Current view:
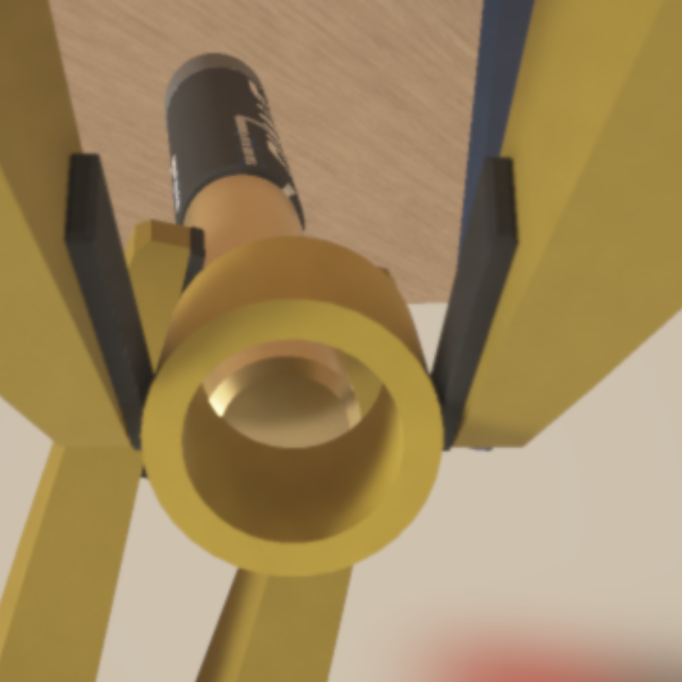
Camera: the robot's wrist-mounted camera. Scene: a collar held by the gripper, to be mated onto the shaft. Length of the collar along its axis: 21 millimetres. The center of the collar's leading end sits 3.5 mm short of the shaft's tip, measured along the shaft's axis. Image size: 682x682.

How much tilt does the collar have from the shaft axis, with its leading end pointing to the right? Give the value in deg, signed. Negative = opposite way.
5

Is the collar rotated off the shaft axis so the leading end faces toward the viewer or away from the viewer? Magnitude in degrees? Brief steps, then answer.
Leading end at (292, 362)
20 mm back along its center line: (292, 441)
If it were straight, that would be at (318, 467)
The difference has a component of 29.1 px toward the viewer
At about 9.9 px/mm, that's 29.1 / 9.9 = 2.9 mm
Its tail end leans asin(2.9 / 20) = 8° that way, so its leading end points away from the viewer
Answer: away, 8 deg

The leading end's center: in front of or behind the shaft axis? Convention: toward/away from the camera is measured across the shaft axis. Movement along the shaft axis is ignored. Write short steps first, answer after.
Leading end at (292, 362), shaft at (283, 434)
Gap along the axis ≈ 3.5 mm
Pushed straight on, it lands at (289, 346)
Its miss has a component of 84.8 px toward the viewer
Scale that way ≈ 8.4 px/mm
Offset = 84.8 / 8.4 = 10.1 mm
Answer: in front
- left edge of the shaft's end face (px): (218, 449)
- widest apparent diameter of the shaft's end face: 133 px
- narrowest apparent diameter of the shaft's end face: 114 px
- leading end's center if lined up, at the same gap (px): (287, 451)
